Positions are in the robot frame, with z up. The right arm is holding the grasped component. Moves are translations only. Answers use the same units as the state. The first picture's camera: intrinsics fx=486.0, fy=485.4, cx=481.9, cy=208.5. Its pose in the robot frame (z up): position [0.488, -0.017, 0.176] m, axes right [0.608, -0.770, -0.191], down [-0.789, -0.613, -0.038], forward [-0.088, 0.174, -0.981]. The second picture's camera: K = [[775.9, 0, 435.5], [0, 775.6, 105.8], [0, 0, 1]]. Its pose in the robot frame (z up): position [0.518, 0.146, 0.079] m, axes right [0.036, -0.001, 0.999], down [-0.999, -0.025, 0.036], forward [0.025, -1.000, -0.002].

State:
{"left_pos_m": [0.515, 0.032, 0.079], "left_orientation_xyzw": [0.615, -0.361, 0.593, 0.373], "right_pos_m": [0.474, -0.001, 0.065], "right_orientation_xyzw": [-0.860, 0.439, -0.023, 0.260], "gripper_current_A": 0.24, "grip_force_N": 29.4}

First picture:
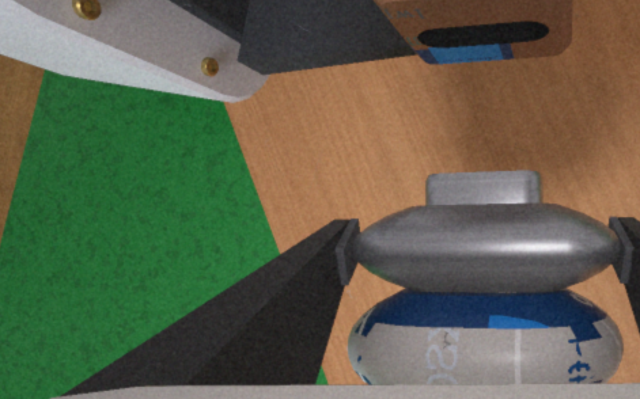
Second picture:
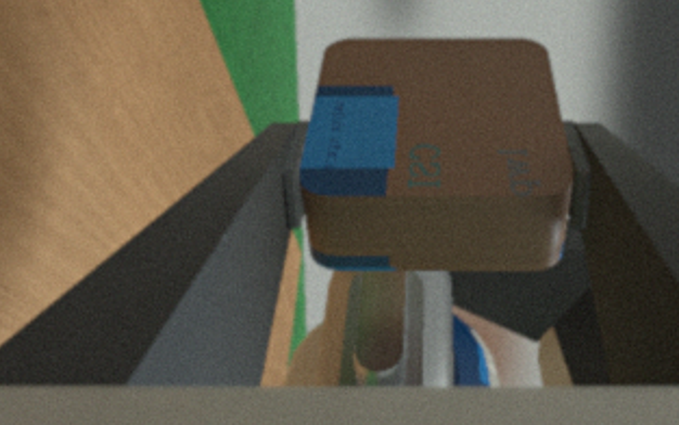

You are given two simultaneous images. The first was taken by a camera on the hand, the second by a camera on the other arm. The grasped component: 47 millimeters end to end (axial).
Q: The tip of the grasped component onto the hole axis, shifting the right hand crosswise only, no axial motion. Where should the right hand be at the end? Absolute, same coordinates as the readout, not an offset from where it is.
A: [0.475, -0.002, 0.073]
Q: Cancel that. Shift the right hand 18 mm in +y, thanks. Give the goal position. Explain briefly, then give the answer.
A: Now at [0.474, -0.001, 0.065]
Move by [0.000, 0.018, 0.000]
x: 0.474 + 0.000 = 0.474
y: -0.001 + 0.018 = 0.017
z: 0.065 + 0.000 = 0.065
So: [0.474, 0.017, 0.065]
